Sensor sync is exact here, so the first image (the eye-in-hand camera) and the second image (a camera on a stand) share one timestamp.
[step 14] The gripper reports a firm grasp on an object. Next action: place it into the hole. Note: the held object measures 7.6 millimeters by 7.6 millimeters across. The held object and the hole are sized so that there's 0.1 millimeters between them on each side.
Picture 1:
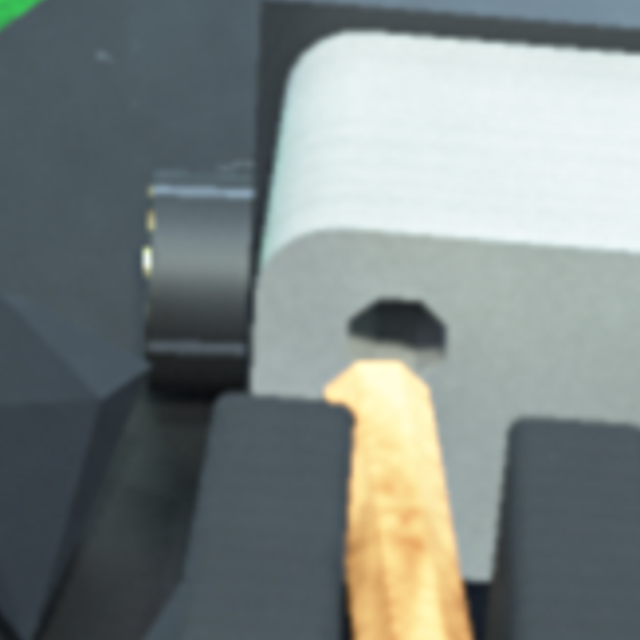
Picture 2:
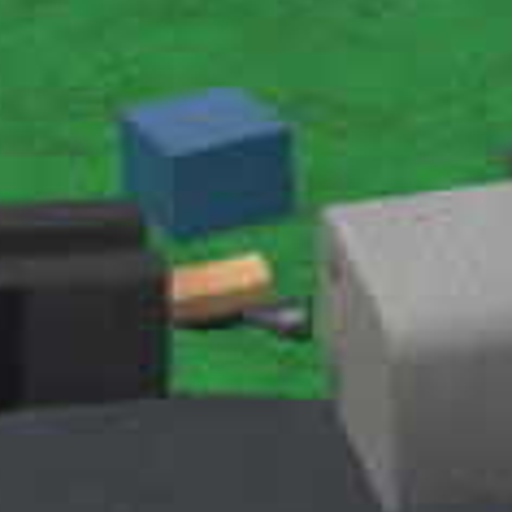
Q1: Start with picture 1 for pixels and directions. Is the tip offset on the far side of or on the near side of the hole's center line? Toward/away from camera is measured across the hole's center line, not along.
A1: near side
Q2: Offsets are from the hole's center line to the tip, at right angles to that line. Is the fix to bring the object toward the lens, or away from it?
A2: Away from the lens, 2 mm.
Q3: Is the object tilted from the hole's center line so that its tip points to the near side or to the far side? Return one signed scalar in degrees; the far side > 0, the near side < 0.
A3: 0.0
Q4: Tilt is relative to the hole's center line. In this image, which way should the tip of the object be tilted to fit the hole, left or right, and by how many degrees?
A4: Right, 7.6 degrees
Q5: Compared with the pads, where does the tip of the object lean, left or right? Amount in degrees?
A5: 7.6 degrees left
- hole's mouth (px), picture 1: [396, 340]
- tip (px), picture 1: [374, 403]
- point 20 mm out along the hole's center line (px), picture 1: [386, 498]
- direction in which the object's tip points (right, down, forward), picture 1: [-0.11, -0.57, 0.82]
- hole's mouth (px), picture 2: [334, 283]
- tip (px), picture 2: [263, 279]
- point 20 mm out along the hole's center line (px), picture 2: [206, 301]
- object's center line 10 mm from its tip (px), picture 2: [201, 292]
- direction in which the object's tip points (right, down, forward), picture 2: [0.93, -0.17, 0.33]
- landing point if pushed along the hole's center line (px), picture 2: [332, 270]
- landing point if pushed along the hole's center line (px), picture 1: [380, 322]
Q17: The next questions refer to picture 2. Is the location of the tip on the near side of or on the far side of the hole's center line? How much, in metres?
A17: 0.001 m to the far side
